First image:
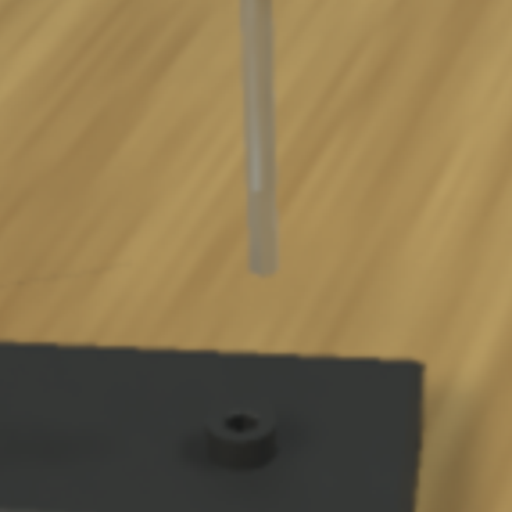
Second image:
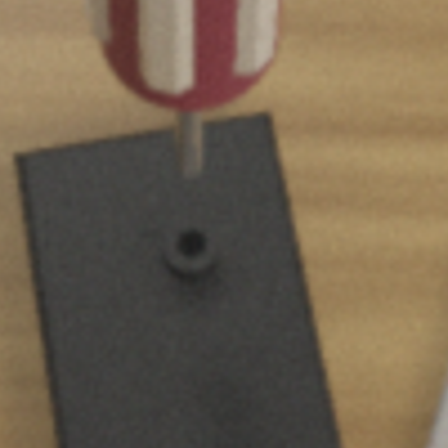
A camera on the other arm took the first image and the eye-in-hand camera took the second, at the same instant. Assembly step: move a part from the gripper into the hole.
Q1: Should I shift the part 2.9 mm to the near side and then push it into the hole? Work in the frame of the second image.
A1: Yes. It's already straight, so go ahead.
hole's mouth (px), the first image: [241, 421]
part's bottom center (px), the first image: [263, 270]
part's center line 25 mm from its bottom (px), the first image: [257, 48]
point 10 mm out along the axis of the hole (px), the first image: [238, 341]
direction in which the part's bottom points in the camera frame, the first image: [0.09, 0.87, 0.48]
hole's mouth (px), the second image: [191, 243]
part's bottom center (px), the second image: [188, 166]
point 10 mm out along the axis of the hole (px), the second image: [191, 215]
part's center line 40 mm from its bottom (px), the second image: [189, 25]
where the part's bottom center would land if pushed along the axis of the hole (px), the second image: [188, 221]
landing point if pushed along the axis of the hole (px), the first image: [268, 424]
